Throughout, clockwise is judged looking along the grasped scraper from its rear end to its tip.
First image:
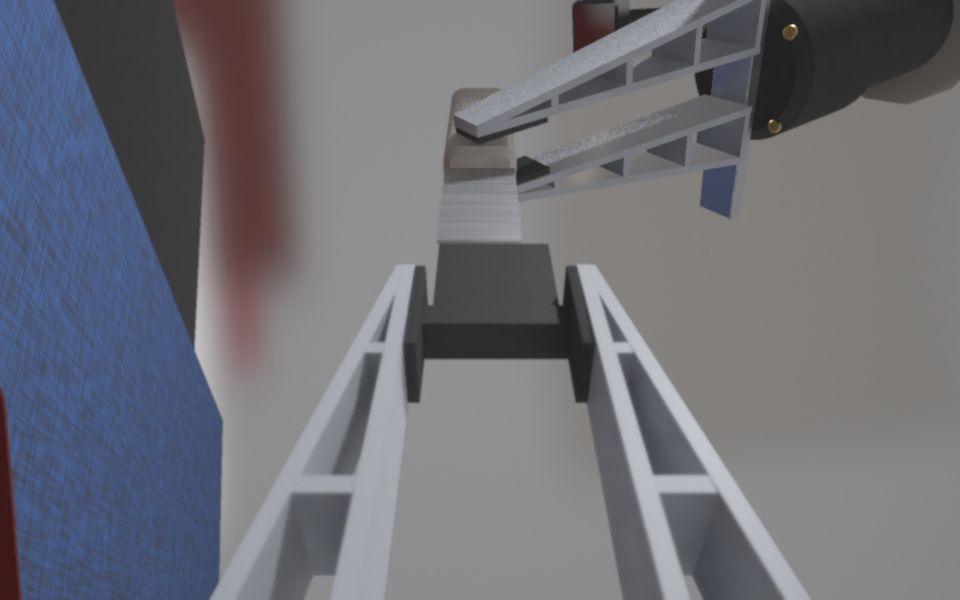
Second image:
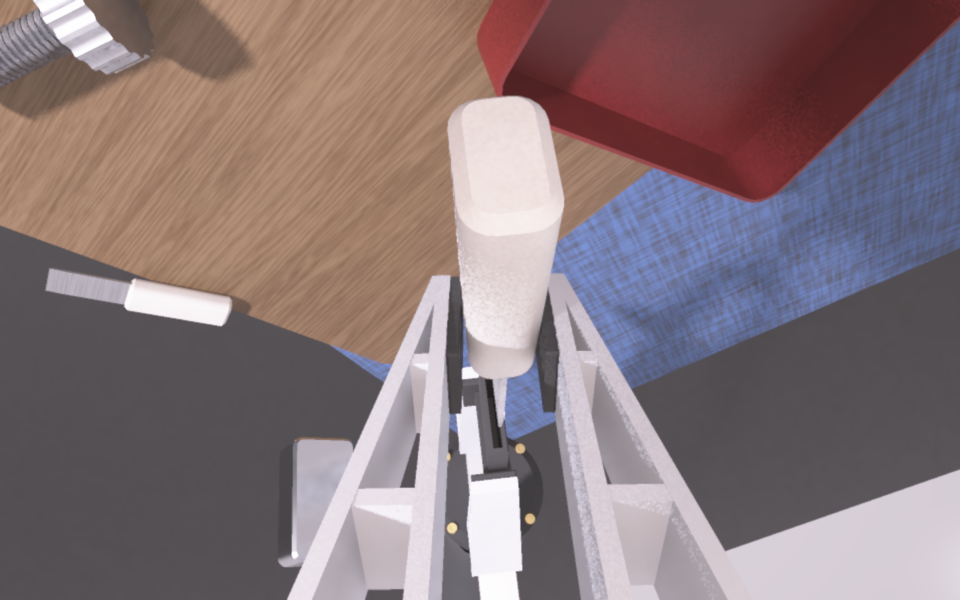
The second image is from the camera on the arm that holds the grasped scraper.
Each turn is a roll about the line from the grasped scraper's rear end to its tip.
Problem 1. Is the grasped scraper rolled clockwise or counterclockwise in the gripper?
Counterclockwise
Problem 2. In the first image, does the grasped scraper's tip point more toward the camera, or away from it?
Toward
